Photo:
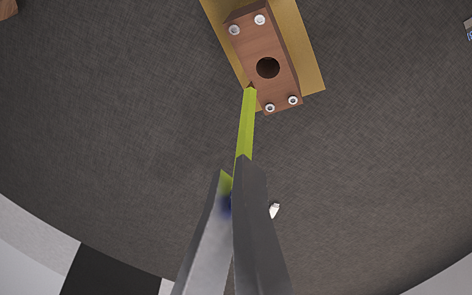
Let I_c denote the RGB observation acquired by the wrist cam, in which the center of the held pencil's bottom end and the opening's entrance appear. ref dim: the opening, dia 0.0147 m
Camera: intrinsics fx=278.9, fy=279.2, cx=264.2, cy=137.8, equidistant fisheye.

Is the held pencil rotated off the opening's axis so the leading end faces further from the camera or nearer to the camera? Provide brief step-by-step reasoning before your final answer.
If it were straight, the held pencil would be seen about 25° from end-on
It's seen about 34° from end-on
Its tail end leans 34 - 25 = 9° further from the camera, so its leading end points nearer to the camera
So: Nearer
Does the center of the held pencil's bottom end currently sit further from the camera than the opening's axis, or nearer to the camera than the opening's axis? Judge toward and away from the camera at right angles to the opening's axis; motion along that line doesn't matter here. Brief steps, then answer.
Leading end at (251, 81), opening at (267, 67)
Gap along the axis ≈ 4.1 mm
Pushed straight in, it lands at (251, 79)
Its miss has a component of 12.5 px further from the camera
Scale that way ≈ 1.48 px/mm
Offset = 12.5 / 1.48 = 8.4 mm
So: Further
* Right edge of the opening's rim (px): (279, 69)
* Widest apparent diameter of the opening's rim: 24 px
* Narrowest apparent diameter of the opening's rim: 22 px
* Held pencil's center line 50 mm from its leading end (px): (245, 140)
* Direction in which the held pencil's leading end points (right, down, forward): [0.02, -0.71, 0.70]
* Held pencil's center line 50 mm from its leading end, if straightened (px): (244, 128)
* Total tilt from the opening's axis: 9°
